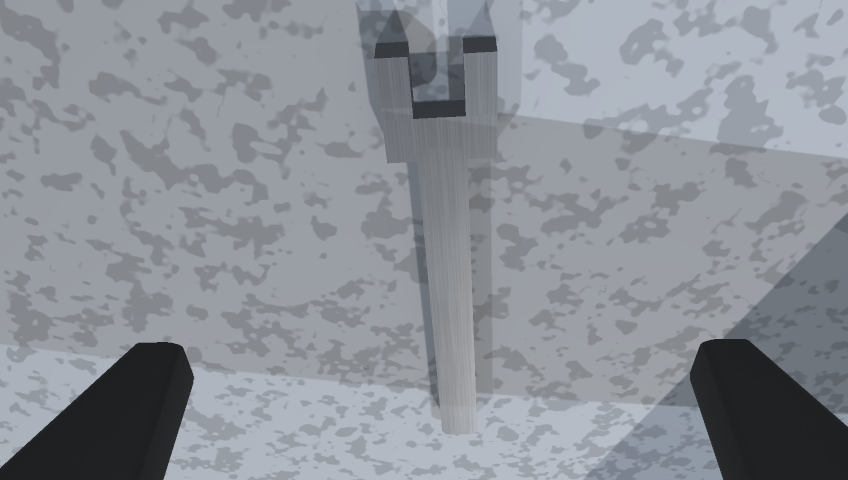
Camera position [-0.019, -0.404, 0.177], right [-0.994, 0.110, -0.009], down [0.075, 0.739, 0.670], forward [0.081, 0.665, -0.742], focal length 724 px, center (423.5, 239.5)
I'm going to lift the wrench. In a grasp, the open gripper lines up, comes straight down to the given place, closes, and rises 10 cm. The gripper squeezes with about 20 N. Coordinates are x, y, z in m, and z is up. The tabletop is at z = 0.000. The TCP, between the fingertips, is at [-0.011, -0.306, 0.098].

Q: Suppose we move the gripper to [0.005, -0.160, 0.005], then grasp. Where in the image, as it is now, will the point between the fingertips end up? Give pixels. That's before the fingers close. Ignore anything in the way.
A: [434, 406]

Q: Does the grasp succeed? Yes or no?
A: Yes

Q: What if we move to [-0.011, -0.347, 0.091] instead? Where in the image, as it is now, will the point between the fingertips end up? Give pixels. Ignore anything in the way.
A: [411, 135]

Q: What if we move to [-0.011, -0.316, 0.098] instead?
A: [433, 320]

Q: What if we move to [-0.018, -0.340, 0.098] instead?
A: [470, 203]

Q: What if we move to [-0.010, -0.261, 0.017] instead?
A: [451, 239]

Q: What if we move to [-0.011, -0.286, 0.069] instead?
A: [447, 312]

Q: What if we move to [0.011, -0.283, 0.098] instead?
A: [341, 442]

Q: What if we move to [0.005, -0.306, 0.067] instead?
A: [363, 243]
